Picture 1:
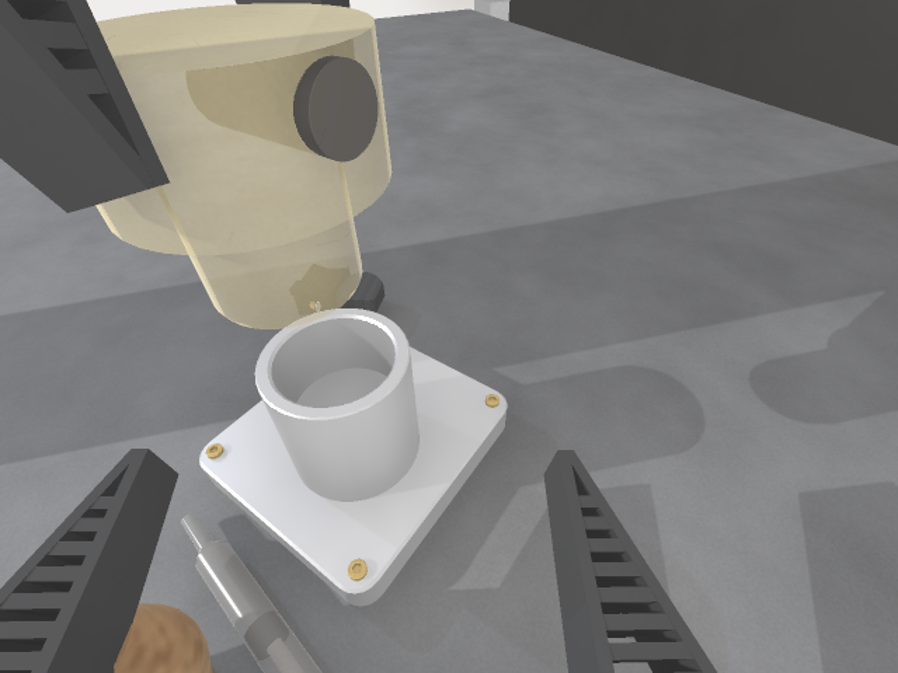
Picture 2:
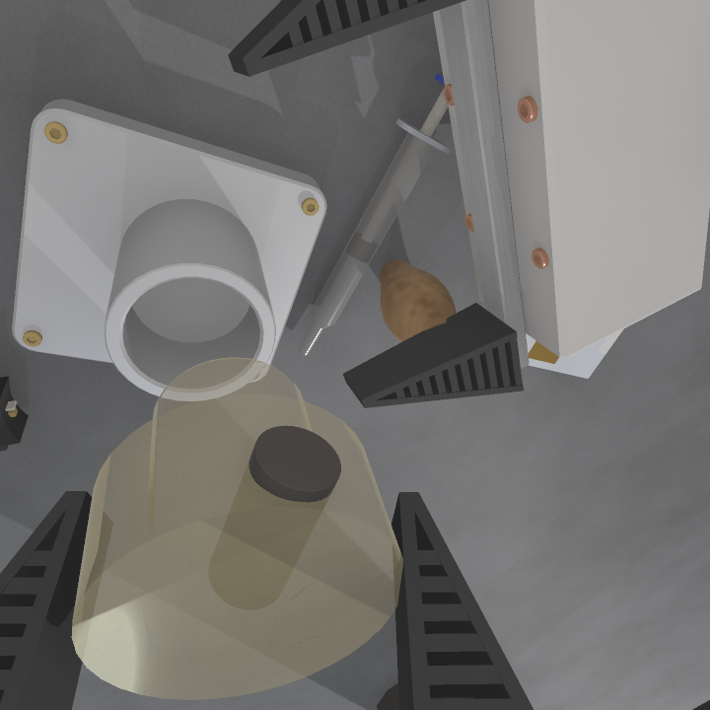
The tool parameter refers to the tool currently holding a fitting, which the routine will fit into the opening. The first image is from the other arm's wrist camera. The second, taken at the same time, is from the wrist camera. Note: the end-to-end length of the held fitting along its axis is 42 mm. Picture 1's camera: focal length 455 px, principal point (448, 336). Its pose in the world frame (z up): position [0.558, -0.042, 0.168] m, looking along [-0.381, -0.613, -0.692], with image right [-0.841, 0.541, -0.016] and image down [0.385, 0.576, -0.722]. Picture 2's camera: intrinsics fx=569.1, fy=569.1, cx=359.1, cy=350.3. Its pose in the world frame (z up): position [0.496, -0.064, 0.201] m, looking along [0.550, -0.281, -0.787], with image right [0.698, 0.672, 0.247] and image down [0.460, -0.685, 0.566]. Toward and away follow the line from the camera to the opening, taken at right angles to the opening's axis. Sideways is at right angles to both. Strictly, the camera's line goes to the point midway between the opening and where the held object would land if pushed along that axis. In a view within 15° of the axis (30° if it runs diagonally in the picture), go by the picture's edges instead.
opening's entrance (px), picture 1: (333, 356)
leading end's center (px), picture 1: (290, 283)
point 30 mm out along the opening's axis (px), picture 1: (305, 255)
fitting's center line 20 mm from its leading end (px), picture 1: (259, 187)
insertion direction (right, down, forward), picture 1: [0.02, 0.72, 0.69]
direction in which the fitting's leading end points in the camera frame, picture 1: [0.03, 0.72, 0.69]
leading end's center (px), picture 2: (230, 413)
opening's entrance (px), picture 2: (193, 338)
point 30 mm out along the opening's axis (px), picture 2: (196, 424)
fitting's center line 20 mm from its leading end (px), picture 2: (238, 491)
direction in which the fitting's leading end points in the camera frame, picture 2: [-0.24, -0.57, 0.78]
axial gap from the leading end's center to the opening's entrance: 27.7 mm
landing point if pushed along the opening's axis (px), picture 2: (222, 337)
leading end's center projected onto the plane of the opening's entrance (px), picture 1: (320, 375)
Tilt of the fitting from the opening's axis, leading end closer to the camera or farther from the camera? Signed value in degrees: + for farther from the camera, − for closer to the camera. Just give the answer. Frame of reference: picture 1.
-0.5
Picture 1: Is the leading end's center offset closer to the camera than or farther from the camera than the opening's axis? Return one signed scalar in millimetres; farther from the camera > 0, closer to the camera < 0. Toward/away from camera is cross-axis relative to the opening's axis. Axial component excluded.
-4.9
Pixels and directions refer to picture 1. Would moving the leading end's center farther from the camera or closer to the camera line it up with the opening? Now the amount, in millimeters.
4.9 mm farther
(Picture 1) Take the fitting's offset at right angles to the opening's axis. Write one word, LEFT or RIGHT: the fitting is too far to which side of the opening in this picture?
LEFT
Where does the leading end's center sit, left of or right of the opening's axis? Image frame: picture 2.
right
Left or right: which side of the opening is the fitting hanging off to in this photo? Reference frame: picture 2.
right
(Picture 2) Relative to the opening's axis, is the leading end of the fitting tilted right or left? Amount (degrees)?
0.1° right
